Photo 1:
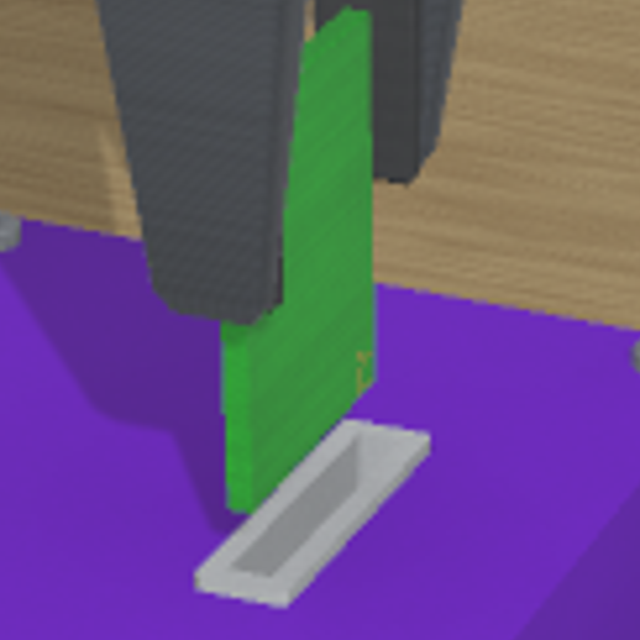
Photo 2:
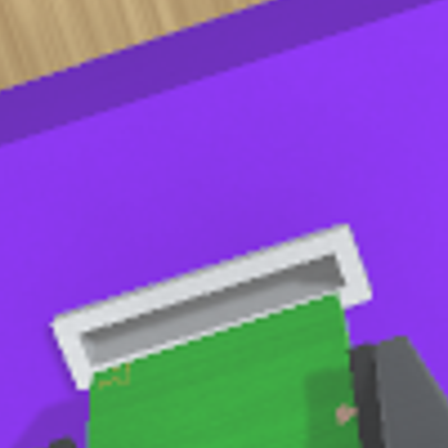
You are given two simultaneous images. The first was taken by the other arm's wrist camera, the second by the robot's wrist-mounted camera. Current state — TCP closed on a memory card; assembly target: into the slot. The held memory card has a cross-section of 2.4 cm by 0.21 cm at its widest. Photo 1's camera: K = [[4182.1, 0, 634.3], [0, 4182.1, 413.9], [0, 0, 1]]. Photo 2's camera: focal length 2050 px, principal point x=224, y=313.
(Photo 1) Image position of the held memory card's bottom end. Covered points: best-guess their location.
x=303, y=444
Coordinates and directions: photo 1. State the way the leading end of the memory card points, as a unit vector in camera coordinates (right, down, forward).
[-0.01, 0.89, 0.45]
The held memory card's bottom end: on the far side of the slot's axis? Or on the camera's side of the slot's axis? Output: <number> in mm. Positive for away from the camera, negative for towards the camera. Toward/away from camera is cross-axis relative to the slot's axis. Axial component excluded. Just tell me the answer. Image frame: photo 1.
0.2
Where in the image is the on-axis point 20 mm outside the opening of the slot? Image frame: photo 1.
x=318, y=269
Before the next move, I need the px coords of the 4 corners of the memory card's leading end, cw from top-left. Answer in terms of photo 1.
x=351, y=378, x=375, y=382, x=253, y=515, x=227, y=510
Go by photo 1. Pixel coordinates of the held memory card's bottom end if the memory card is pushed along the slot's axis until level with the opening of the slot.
x=303, y=501
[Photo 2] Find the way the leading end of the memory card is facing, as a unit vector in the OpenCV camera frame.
[-0.03, -0.42, 0.91]
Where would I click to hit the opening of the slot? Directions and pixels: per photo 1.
x=317, y=502
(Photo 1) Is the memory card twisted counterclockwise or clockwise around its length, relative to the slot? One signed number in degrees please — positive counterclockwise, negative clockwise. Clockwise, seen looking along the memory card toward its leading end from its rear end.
0
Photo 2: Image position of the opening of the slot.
x=211, y=310
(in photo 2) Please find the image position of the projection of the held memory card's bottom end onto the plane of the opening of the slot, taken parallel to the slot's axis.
x=217, y=319
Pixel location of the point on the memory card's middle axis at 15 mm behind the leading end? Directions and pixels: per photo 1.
x=299, y=270
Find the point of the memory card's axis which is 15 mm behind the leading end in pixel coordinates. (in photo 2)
x=222, y=417
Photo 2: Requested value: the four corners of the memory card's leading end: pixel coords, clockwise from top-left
x=91, y=372, x=337, y=291, x=344, y=310, x=99, y=391
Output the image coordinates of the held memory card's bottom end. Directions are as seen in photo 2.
x=217, y=341
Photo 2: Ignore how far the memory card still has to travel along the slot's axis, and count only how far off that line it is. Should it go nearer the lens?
Yes
